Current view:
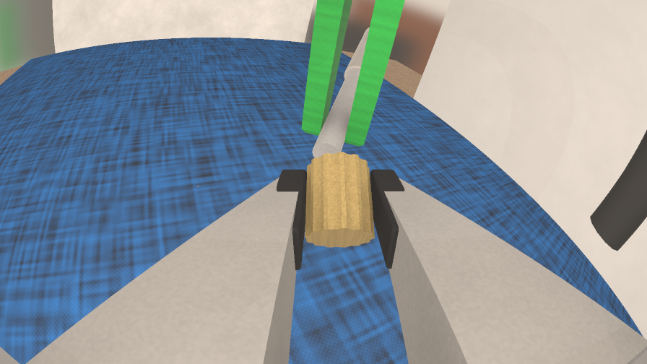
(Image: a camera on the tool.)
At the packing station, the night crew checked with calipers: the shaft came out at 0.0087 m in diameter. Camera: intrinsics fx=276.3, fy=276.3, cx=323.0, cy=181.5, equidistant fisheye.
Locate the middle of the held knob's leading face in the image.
(337, 169)
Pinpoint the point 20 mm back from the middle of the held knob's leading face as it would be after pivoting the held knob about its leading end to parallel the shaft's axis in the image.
(321, 222)
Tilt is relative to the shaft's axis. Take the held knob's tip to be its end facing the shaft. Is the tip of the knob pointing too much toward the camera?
Yes
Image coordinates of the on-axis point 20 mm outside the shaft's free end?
(307, 200)
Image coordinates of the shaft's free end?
(325, 154)
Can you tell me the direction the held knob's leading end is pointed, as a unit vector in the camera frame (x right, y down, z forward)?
[0.00, -0.88, 0.47]
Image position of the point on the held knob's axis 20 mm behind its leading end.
(339, 234)
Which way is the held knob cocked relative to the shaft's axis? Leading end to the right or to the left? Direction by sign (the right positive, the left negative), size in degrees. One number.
-17
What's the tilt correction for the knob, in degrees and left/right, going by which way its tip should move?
17° right
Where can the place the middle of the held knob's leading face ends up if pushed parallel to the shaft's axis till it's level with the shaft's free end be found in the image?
(341, 157)
